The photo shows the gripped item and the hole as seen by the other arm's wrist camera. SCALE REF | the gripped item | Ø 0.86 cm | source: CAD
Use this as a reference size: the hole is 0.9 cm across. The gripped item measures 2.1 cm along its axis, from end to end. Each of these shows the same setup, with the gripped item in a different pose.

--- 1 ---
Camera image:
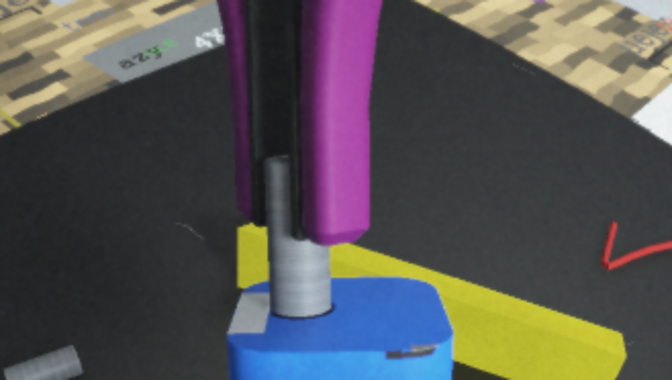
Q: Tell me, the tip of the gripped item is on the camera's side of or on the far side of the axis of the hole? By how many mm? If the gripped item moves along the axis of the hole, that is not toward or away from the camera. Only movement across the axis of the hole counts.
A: 0.0 mm
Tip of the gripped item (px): x=300, y=306
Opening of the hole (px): x=300, y=307
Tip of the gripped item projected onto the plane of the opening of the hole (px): x=300, y=307
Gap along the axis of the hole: 0.1 mm

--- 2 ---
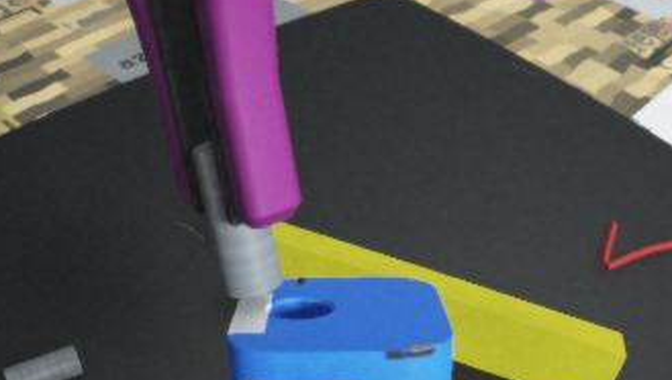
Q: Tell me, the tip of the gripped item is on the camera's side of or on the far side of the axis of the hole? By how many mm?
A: 2.4 mm to the far side
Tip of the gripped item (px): x=253, y=285
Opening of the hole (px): x=300, y=307
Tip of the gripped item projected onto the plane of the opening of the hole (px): x=254, y=304
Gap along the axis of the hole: 2.8 mm

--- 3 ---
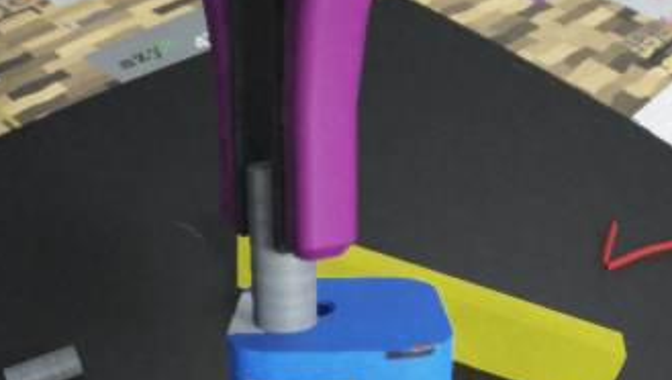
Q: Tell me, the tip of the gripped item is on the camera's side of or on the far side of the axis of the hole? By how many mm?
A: 6.2 mm to the camera's side
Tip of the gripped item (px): x=285, y=321
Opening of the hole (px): x=300, y=307
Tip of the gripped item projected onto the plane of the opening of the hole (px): x=285, y=322
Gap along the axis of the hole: 0.2 mm
